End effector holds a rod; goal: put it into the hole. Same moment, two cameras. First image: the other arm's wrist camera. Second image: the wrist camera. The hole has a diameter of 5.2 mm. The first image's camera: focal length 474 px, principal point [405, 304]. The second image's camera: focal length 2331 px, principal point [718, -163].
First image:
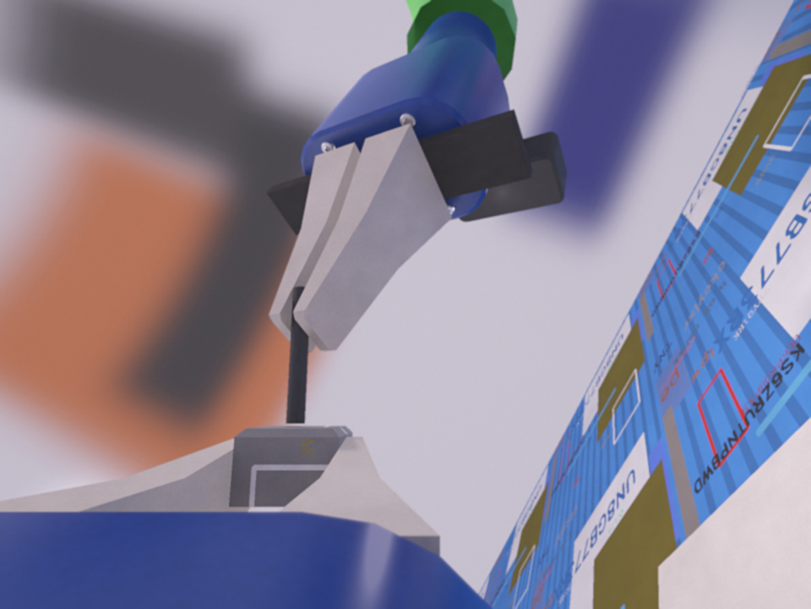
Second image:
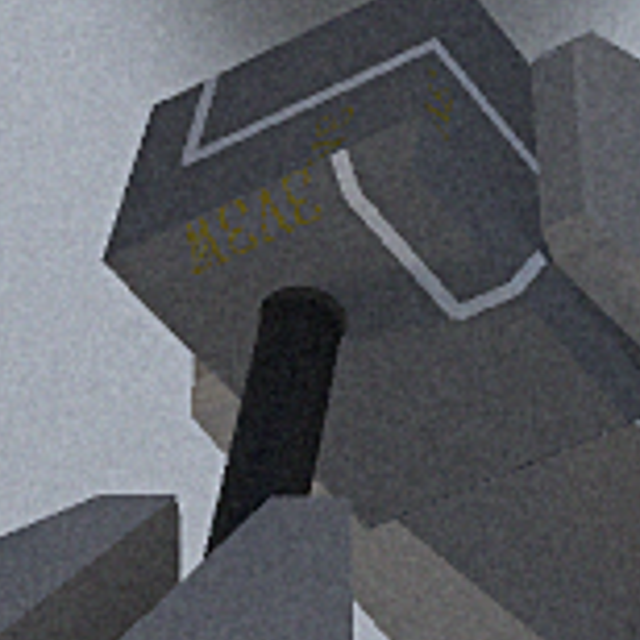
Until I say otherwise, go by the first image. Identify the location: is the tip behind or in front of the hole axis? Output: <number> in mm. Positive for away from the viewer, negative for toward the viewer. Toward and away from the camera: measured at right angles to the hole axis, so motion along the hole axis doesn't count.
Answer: 0

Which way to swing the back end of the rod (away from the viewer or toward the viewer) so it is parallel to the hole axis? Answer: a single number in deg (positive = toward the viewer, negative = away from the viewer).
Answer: 0

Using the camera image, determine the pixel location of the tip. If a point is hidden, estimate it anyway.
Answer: [295, 423]

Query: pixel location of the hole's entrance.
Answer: [295, 426]

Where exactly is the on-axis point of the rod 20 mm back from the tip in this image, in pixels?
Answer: [299, 346]

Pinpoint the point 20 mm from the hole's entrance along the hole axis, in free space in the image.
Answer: [299, 348]

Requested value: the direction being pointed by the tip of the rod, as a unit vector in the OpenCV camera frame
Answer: [0.00, 0.97, -0.22]

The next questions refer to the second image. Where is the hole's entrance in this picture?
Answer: [303, 318]

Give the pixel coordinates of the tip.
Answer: [301, 326]

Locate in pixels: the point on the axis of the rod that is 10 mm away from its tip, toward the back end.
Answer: [272, 458]

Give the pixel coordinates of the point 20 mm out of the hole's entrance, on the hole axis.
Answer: [242, 597]

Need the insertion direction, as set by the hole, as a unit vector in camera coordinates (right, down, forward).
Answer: [0.01, -0.55, 0.84]

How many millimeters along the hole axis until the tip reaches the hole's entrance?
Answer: 1 mm

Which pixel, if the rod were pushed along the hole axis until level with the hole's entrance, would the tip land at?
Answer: [303, 318]

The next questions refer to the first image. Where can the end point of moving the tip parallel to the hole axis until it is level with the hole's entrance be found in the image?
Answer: [295, 426]
